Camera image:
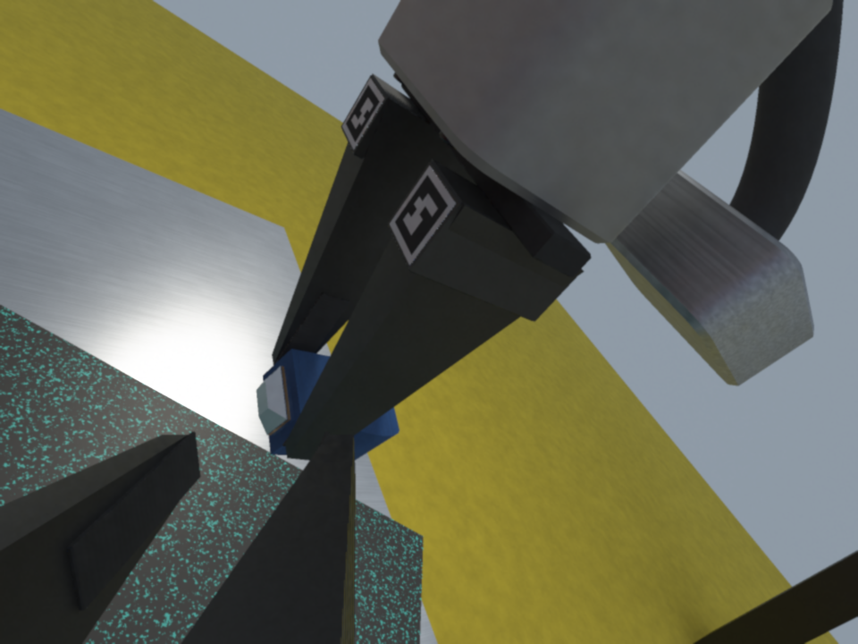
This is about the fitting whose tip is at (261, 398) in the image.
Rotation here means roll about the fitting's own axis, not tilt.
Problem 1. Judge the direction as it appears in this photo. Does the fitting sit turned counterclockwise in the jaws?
No
